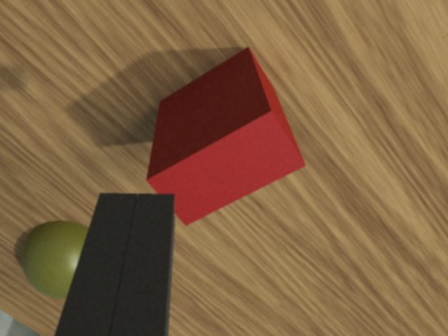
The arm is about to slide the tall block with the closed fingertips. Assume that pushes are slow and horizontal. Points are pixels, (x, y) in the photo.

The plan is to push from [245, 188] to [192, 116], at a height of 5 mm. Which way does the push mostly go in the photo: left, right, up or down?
up

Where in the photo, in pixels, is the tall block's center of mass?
[220, 127]

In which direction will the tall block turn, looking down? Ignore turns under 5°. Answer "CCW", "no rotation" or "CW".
CW
